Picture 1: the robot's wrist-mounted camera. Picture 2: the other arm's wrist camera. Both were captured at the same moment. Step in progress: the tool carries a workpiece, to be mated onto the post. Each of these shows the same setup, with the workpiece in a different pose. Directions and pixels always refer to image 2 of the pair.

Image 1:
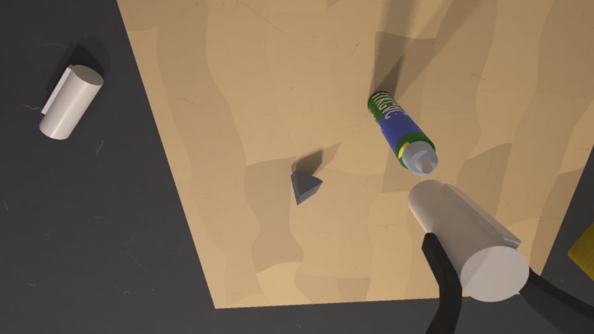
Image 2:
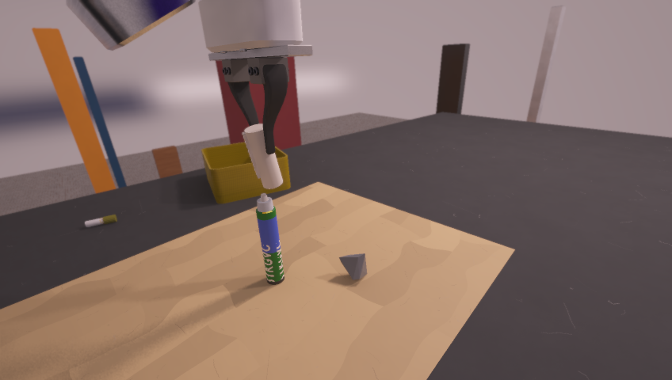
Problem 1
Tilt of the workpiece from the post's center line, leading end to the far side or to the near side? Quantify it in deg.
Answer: Far side, 8°
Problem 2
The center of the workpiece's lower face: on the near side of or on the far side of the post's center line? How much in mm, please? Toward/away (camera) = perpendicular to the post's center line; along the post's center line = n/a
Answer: Far side, 5.2 mm
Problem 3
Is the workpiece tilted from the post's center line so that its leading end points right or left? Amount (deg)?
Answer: Right, 9°
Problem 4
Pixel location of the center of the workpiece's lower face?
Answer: (273,183)
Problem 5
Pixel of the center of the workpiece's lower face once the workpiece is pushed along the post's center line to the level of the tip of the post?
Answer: (274,190)

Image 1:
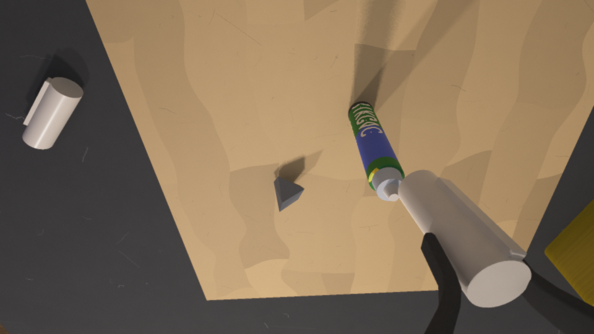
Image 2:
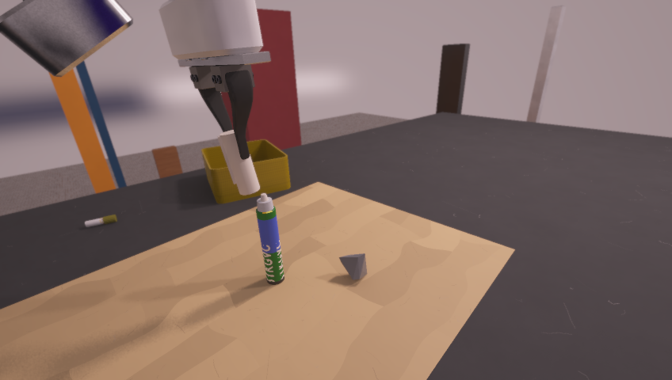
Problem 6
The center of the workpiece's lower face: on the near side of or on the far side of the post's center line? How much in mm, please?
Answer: Far side, 4.2 mm
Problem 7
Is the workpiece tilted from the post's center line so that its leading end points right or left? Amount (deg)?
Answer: Right, 8°
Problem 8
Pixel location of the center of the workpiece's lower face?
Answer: (250,190)
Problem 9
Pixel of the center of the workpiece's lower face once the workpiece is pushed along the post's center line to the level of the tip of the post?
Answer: (250,194)

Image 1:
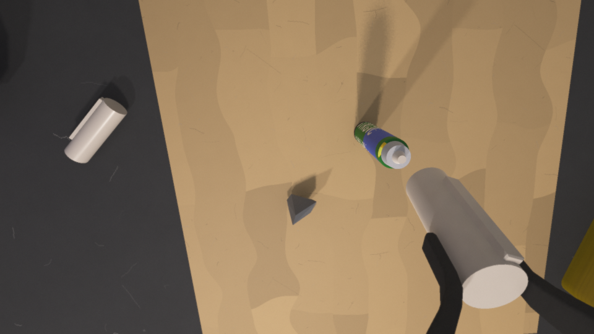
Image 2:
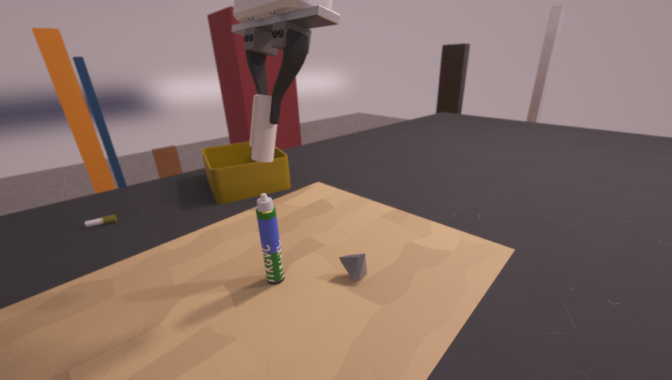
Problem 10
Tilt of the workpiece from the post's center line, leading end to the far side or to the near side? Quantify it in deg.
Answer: Near side, 6°
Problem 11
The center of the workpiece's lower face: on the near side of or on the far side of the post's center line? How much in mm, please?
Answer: Far side, 3.1 mm
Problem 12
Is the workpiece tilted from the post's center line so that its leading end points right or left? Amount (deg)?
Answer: Left, 13°
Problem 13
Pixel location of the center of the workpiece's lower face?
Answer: (262,160)
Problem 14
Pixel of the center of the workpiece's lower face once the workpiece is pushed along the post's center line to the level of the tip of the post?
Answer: (266,192)

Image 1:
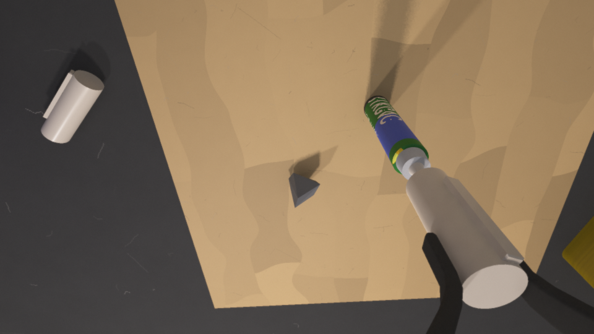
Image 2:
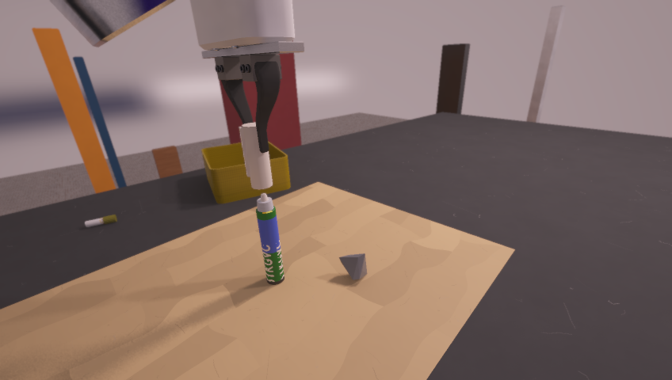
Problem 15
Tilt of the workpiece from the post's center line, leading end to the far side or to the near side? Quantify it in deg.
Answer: 0°
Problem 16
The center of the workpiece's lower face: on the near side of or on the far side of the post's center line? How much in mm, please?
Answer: 0.0 mm
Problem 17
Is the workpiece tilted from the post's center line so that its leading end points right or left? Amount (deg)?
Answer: 0°
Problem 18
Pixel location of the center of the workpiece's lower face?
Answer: (262,185)
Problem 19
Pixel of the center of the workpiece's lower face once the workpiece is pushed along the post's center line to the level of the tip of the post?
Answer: (263,194)

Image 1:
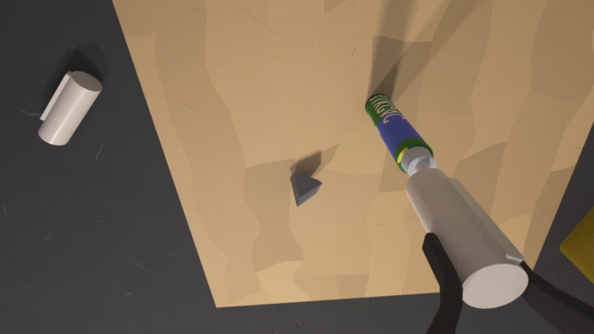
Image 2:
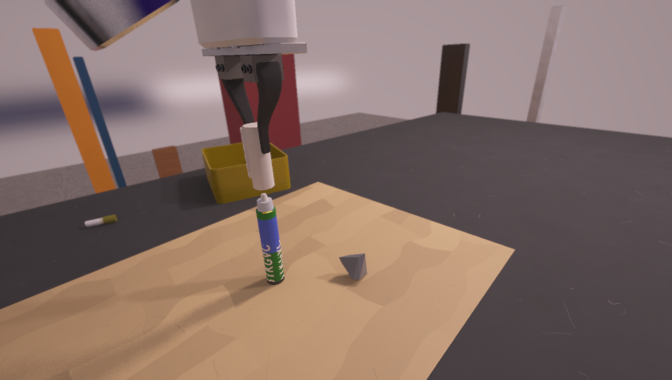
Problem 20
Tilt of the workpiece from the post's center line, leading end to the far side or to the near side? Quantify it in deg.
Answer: Far side, 2°
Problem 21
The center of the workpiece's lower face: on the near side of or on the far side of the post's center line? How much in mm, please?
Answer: Near side, 2.8 mm
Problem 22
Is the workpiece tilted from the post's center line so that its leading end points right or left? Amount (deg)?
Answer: Right, 1°
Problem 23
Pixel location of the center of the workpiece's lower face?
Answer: (264,185)
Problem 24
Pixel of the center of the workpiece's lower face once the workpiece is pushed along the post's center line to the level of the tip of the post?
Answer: (265,195)

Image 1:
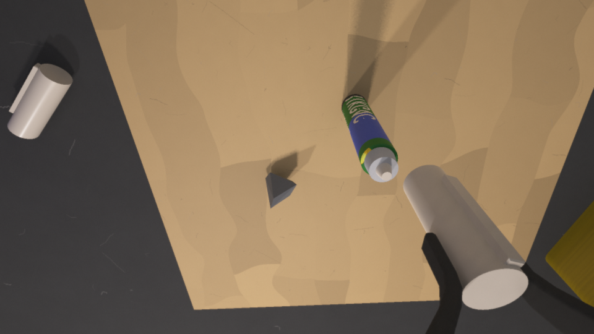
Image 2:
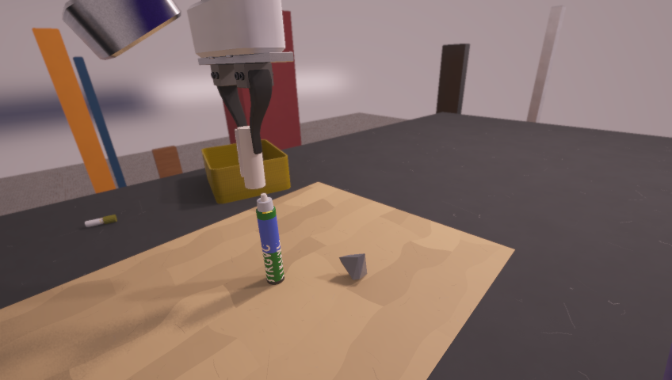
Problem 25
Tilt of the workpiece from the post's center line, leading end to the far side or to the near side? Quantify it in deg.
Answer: Near side, 3°
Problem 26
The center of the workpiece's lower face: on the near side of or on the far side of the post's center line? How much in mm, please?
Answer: Far side, 14.5 mm
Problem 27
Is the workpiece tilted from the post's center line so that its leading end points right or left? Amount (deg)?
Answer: Left, 2°
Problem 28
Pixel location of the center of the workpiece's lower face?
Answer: (255,185)
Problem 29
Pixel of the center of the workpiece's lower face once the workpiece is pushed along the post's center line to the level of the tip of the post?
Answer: (256,189)
